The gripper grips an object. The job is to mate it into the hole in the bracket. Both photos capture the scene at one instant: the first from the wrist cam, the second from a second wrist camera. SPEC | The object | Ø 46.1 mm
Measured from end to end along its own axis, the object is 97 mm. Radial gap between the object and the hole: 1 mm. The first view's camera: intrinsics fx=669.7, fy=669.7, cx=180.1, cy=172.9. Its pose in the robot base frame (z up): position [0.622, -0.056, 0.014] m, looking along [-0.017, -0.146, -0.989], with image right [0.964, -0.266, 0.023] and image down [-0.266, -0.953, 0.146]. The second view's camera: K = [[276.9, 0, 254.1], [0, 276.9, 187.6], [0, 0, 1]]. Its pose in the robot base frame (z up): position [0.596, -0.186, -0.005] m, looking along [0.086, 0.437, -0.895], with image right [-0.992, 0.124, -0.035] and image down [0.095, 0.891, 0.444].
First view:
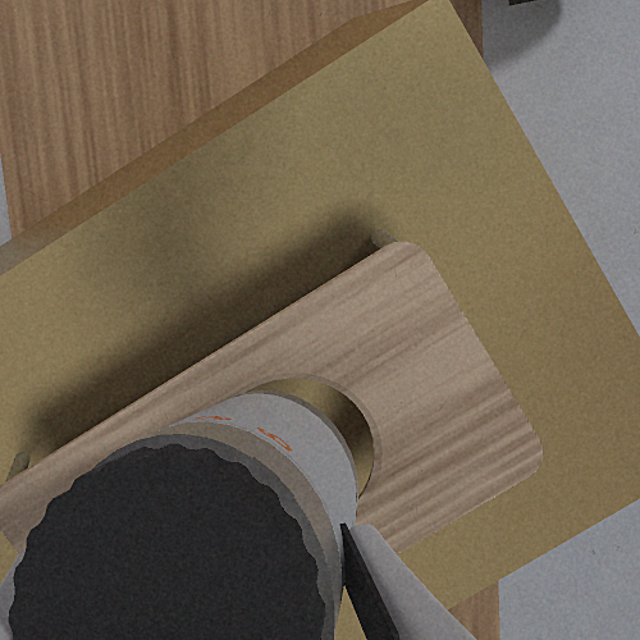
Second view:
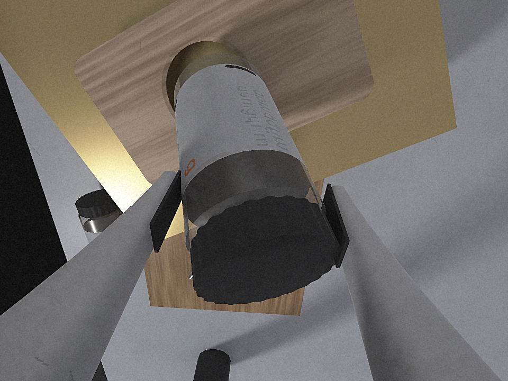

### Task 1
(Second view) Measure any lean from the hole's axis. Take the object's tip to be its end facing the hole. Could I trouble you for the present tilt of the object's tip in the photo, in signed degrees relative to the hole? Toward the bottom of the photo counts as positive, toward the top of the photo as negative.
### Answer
-23°
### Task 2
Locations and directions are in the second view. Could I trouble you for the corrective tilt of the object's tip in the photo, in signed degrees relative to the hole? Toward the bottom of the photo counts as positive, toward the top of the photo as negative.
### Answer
+23°
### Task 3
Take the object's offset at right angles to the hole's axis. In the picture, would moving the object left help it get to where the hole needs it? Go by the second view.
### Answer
Yes
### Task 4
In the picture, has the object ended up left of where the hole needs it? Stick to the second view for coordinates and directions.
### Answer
No
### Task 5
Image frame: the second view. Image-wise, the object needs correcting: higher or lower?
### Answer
Higher
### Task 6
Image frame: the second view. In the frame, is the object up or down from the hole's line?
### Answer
It's down from the line in the frame.
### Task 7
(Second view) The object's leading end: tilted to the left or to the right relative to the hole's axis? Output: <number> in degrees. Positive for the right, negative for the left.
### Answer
-15
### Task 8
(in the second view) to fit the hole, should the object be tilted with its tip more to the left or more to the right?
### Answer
right
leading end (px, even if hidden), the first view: (270, 478)
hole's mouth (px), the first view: (291, 459)
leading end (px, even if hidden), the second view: (220, 97)
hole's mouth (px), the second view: (209, 91)
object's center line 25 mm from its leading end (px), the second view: (228, 126)
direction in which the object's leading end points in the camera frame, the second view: [-0.23, -0.75, 0.63]
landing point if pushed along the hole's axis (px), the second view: (223, 94)
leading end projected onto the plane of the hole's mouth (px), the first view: (265, 458)
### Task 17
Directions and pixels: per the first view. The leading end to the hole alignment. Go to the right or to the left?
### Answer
right
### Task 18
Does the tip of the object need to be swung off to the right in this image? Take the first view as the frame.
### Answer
No.
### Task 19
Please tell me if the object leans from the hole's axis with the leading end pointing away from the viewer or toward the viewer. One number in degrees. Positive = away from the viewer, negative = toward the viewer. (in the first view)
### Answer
25
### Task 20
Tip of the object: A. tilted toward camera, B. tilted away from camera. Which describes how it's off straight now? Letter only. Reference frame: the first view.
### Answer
B
